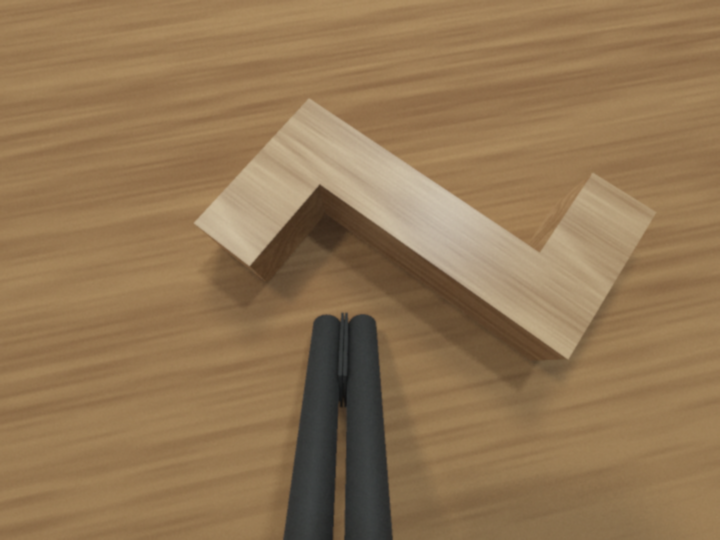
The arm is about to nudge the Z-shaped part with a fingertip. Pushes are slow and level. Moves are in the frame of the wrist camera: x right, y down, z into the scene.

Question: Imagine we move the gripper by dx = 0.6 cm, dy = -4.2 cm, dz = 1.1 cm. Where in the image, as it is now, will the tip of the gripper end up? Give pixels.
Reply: (366, 178)

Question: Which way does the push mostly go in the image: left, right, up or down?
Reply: up

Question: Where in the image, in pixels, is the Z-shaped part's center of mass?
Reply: (421, 231)

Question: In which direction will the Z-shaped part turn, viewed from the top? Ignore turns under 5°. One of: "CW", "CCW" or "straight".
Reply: CW
